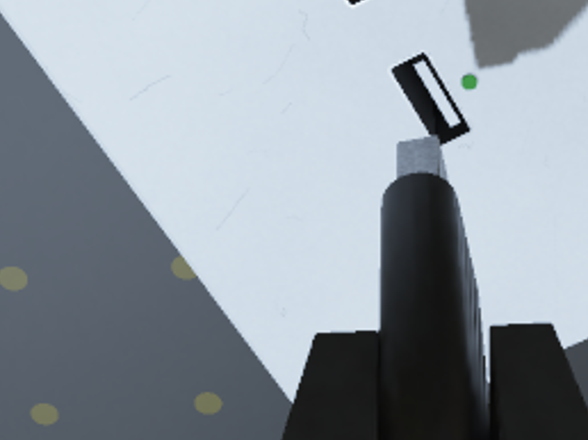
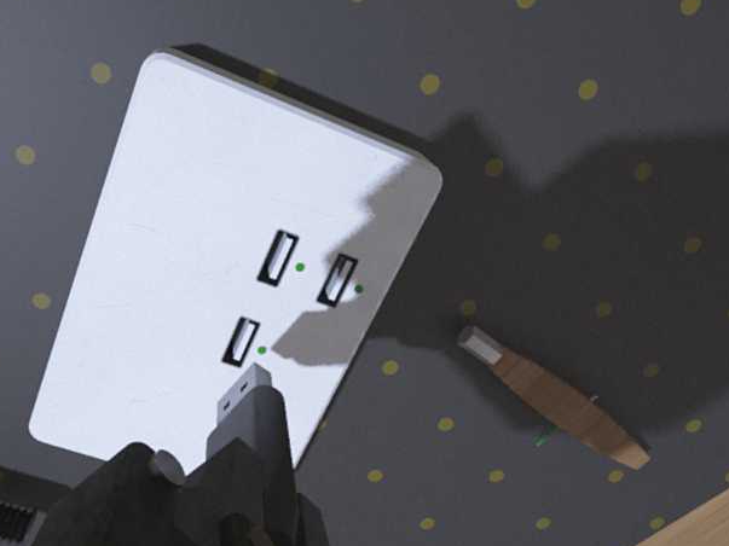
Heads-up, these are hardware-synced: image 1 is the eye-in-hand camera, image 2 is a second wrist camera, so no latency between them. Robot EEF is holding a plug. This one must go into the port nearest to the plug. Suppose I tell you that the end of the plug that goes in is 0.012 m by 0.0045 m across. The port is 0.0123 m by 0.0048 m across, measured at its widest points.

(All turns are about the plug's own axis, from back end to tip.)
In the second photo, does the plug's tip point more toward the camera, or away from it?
Away
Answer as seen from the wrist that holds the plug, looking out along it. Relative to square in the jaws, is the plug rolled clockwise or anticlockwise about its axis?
Anticlockwise
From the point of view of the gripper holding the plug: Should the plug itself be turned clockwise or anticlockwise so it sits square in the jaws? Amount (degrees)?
Clockwise, 9°
